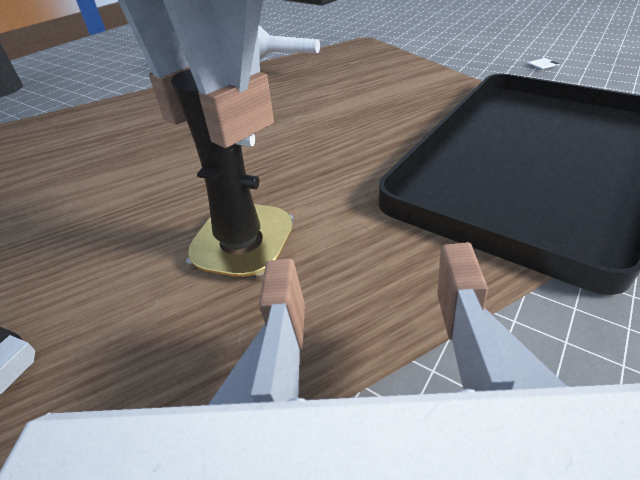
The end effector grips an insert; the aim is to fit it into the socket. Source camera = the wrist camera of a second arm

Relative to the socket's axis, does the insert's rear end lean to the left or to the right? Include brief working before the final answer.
Tip at (238, 236)
30 mm back along its center line: (228, 188)
If it were straight, that would be at (225, 187)
The difference has a component of 2.1 px to the right
At about 2.26 px/mm, that's 2.1 / 2.26 = 0.9 mm
Its rear end leans asin(0.9 / 30) = 2° that way, so its tip points to the left
Answer: Right
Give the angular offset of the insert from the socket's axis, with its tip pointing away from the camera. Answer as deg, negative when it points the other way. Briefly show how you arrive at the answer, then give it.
If it were straight, the insert would be seen about 50° from end-on
It's seen about 48° from end-on
Its rear end leans 50 - 48 = 2° nearer to the camera, so its tip points further from the camera
Answer: +2
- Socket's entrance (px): (241, 239)
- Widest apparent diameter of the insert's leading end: 36 px
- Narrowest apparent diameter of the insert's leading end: 24 px
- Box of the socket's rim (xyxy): [219, 225, 262, 254]
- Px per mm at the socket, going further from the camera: 1.3
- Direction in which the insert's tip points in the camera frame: [0.02, 0.72, 0.69]
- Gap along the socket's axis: 0.6 mm
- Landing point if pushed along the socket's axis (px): (238, 237)
